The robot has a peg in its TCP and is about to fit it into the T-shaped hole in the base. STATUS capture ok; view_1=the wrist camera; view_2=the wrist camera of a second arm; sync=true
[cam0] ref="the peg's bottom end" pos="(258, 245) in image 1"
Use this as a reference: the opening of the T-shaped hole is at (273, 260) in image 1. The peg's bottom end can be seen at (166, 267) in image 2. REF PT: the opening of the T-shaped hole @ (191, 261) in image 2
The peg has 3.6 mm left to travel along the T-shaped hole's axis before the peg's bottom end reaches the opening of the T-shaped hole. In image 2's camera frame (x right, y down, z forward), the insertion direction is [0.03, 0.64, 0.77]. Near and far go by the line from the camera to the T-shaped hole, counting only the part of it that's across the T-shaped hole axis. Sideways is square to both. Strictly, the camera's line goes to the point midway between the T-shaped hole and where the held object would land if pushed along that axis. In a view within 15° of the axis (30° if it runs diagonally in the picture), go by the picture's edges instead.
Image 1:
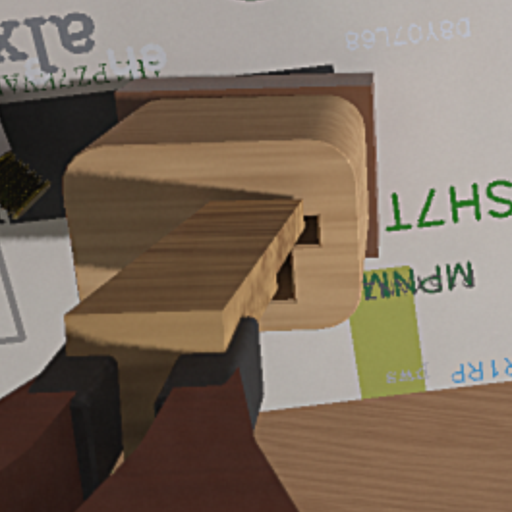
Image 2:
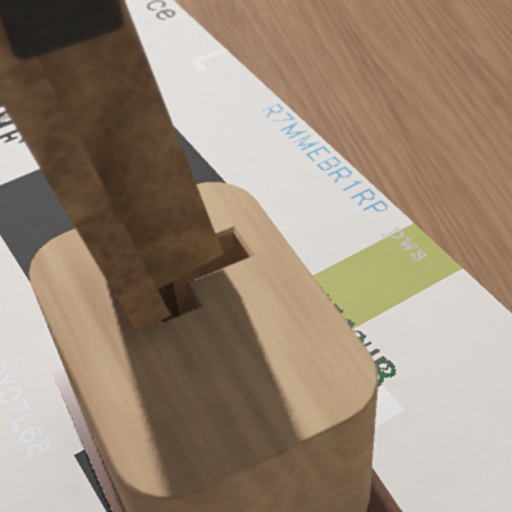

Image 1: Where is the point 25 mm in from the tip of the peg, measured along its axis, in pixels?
(230, 281)

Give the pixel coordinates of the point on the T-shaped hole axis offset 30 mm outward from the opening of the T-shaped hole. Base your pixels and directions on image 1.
(247, 333)

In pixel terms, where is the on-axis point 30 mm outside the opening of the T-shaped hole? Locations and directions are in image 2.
(169, 134)

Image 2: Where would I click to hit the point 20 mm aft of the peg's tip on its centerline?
(130, 194)

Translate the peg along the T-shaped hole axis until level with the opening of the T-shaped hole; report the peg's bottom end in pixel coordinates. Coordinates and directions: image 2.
(169, 280)

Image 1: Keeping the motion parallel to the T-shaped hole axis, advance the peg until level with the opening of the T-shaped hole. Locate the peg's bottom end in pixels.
(261, 238)

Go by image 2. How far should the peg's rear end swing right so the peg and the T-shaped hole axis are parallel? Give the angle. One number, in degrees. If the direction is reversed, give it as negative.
+9

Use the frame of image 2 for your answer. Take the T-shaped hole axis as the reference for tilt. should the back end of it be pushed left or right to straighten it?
right

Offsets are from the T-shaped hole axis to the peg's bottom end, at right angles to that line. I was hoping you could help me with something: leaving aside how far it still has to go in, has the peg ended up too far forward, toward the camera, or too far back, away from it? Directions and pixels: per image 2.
forward

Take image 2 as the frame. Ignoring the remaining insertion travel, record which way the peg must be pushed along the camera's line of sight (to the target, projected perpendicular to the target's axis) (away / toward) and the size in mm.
Away, 4 mm

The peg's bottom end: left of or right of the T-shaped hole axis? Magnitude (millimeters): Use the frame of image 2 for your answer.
5 mm left

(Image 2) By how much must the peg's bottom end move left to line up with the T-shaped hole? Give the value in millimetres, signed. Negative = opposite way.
-5

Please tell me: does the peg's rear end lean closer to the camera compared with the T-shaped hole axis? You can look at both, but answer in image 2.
yes
